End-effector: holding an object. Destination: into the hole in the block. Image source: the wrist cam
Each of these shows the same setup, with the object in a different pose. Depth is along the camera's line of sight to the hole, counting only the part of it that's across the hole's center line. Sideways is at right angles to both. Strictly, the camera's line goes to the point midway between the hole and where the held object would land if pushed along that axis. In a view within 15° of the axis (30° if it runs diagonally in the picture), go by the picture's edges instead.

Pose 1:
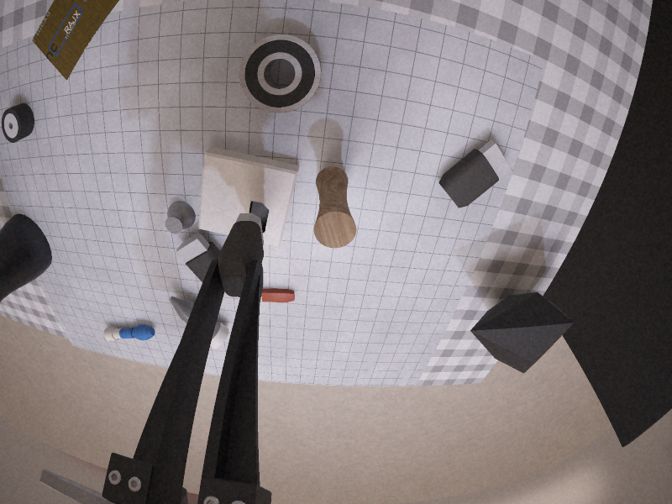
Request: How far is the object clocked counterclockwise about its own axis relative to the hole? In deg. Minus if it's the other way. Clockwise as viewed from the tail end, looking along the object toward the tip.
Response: 16

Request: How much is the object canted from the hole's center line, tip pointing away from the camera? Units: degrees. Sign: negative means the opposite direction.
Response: 1

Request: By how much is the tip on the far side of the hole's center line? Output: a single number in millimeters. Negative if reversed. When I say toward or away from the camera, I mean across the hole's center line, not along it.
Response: -4

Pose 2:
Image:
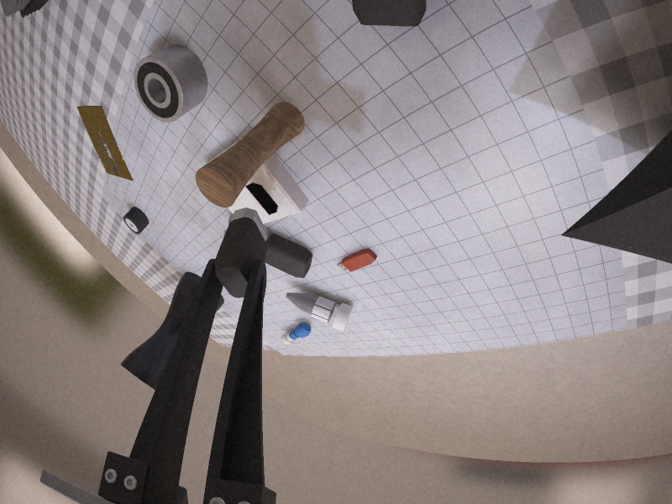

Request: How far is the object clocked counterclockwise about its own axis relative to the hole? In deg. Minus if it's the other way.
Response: -18

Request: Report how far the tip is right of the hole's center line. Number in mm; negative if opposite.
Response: 5

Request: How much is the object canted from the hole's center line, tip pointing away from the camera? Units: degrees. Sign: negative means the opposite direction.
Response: 20
